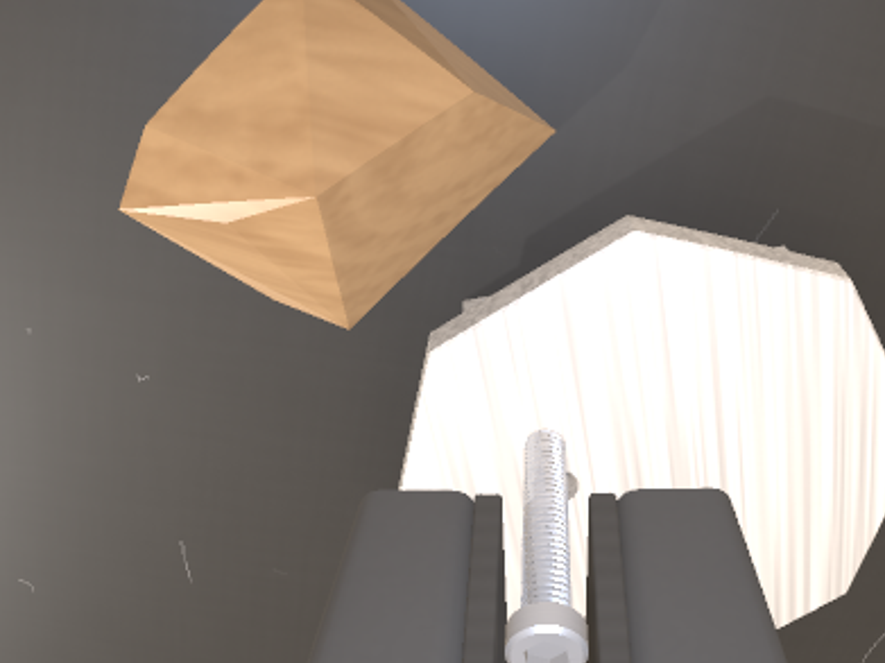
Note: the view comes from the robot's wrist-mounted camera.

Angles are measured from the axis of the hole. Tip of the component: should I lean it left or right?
Left.

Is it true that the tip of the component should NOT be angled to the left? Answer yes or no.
no

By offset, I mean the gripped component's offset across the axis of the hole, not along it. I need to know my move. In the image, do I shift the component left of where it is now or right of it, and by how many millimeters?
Right of it, 1 mm

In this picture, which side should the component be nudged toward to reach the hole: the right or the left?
It should be nudged toward the right.

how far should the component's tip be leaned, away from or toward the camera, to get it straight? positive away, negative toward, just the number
+2.5°

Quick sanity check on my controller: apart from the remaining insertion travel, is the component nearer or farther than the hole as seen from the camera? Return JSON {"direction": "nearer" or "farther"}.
{"direction": "nearer"}

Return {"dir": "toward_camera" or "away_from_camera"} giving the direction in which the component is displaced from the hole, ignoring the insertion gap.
{"dir": "toward_camera"}

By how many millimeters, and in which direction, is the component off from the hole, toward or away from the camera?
30 mm toward the camera
